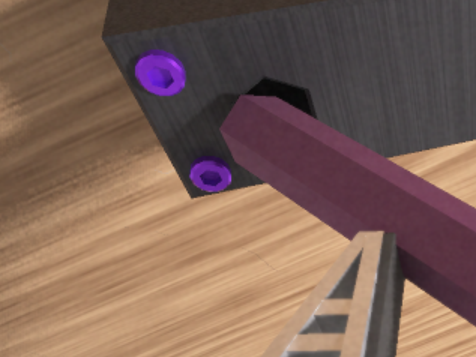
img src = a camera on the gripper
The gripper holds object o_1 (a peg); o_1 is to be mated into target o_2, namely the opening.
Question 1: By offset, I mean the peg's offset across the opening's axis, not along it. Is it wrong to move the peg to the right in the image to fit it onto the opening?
No

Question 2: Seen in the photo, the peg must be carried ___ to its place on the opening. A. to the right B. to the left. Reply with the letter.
A

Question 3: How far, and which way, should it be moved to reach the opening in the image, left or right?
3.6 mm right

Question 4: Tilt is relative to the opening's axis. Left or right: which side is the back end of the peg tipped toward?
Right

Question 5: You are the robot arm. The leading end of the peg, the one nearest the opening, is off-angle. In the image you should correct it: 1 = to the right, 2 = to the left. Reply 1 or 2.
1

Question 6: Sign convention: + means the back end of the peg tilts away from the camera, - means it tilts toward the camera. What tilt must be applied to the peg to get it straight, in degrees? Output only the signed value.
+10

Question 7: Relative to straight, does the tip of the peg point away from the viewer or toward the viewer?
away
